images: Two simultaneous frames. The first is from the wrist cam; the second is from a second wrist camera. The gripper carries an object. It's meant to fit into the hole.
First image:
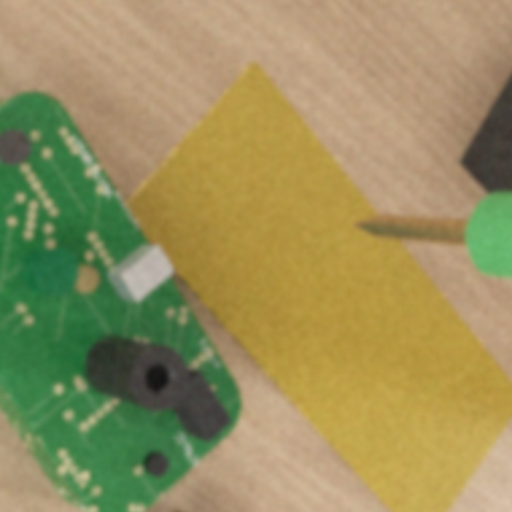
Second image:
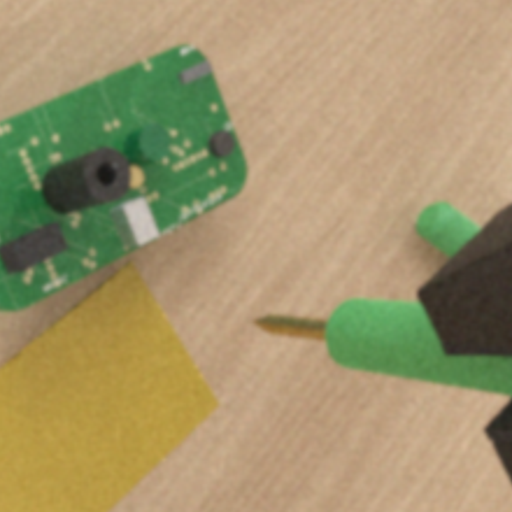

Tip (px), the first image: [354, 224]
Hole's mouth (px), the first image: [159, 378]
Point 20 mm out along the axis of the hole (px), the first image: [229, 397]
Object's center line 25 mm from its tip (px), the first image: [498, 234]
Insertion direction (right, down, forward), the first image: [-0.42, -0.01, 0.91]
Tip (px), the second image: [253, 321]
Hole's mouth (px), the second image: [108, 174]
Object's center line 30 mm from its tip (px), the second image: [381, 336]
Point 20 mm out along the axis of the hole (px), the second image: [173, 152]
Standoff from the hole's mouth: 16 mm
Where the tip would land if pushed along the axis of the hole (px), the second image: [195, 323]
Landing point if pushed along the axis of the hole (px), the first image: [289, 225]

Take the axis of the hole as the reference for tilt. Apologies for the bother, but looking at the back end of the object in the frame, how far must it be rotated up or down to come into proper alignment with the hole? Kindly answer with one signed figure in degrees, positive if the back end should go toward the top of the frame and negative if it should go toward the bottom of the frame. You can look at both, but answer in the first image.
+3°

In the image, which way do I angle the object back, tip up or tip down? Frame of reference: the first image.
Tip down

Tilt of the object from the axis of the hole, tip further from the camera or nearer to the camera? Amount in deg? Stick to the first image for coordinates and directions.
Nearer, 6°

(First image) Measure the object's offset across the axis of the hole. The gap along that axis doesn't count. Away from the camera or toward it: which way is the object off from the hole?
away

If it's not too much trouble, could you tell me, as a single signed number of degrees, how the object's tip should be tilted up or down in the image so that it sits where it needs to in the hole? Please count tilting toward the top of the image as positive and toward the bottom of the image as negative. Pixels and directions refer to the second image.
-5°

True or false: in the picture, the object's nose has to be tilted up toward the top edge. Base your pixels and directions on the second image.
False
